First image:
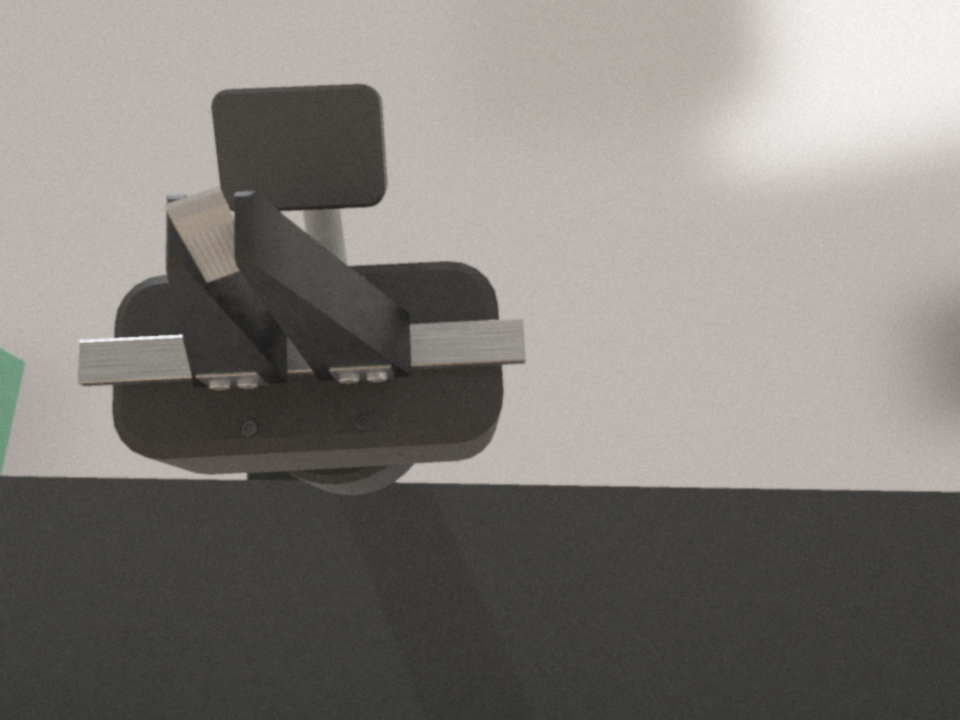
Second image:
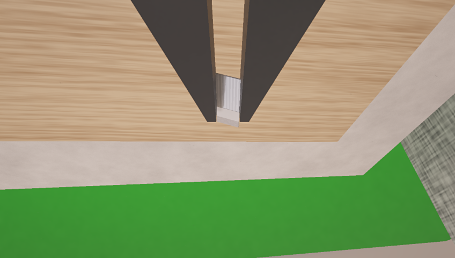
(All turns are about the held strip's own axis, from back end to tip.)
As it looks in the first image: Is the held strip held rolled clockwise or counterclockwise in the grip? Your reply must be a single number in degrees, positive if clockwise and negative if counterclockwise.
-20
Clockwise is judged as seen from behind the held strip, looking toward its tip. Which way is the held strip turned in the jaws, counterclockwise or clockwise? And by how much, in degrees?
Clockwise, 20°
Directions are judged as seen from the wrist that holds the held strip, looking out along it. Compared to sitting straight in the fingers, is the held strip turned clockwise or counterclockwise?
Clockwise
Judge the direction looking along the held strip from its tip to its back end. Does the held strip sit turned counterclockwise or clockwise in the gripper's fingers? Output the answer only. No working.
Counterclockwise
